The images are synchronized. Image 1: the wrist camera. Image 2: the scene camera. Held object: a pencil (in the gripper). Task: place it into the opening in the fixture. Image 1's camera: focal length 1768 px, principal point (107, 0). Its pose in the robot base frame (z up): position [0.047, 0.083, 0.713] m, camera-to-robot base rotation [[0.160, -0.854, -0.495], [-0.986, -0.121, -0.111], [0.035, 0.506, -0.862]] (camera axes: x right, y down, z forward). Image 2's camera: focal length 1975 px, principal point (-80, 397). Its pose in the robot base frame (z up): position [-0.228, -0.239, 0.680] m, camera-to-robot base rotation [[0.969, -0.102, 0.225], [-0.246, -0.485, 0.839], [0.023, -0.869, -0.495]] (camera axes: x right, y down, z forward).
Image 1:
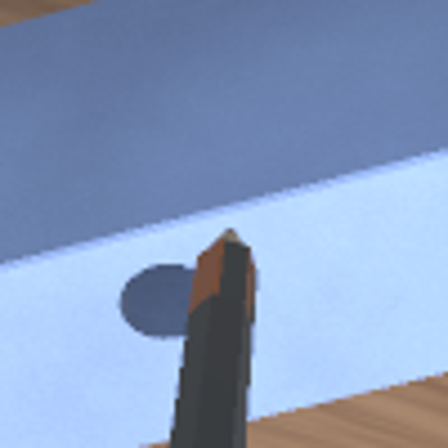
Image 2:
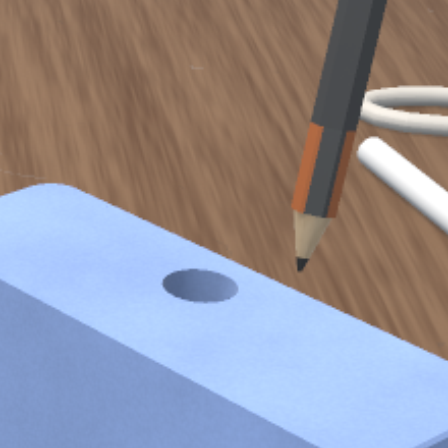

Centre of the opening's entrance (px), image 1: (167, 302)
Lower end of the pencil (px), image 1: (231, 230)
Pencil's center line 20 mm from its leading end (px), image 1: (223, 301)
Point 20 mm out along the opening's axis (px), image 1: (178, 407)
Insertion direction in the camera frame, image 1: [-0.03, -0.51, 0.86]
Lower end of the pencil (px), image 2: (299, 271)
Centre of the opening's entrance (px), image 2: (200, 285)
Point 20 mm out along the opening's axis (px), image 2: (211, 178)
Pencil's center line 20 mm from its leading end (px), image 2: (326, 156)
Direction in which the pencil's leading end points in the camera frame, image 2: [-0.17, 0.94, 0.28]
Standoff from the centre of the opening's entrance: 4 mm
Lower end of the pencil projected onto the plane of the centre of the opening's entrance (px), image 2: (296, 290)
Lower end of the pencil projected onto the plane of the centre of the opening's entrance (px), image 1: (228, 212)
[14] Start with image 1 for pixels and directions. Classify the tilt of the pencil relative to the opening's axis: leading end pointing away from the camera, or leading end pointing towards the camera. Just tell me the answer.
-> Away
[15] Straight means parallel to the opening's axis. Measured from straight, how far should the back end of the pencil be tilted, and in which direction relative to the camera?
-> 14°, away from the camera
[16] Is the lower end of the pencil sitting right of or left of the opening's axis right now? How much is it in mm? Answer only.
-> 9 mm right
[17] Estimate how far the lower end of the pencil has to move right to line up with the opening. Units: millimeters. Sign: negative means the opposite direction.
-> -9
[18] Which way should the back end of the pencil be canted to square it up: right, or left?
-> It should be canted right.
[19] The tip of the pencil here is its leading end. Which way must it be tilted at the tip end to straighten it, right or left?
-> left
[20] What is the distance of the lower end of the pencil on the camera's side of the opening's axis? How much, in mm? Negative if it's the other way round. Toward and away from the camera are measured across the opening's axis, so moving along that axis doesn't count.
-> 14
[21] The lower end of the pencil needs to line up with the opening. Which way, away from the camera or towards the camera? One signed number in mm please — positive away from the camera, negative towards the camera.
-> 14
